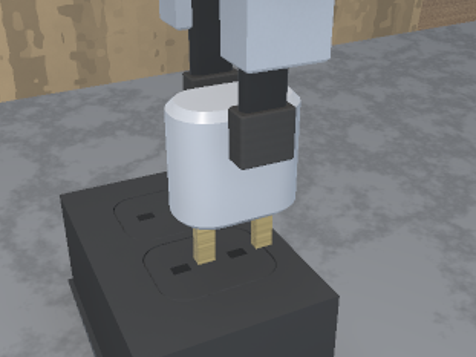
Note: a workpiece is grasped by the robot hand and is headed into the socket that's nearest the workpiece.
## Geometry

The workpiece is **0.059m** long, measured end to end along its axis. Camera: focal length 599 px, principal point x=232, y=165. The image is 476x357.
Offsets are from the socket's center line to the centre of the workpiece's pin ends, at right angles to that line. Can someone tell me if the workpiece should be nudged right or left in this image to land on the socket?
It should be nudged left.

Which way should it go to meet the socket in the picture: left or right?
Left

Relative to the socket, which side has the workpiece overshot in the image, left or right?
Right

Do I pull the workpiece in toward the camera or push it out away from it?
Push it out away from the camera, 3.7 mm.
